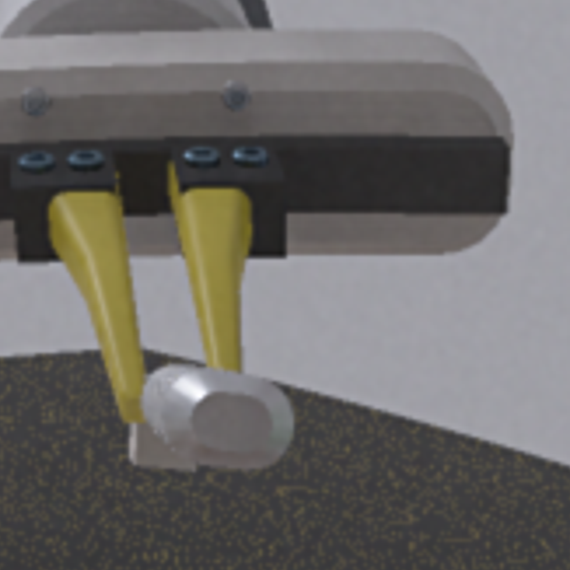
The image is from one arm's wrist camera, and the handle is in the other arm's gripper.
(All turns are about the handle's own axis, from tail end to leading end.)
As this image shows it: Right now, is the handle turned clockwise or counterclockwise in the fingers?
clockwise

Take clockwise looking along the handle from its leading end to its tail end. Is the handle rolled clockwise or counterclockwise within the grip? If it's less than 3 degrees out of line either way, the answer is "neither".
clockwise

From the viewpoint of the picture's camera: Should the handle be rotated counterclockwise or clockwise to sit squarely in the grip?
counterclockwise

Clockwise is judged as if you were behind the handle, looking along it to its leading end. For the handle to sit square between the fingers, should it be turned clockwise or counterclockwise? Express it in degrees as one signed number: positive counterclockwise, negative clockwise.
-6.3
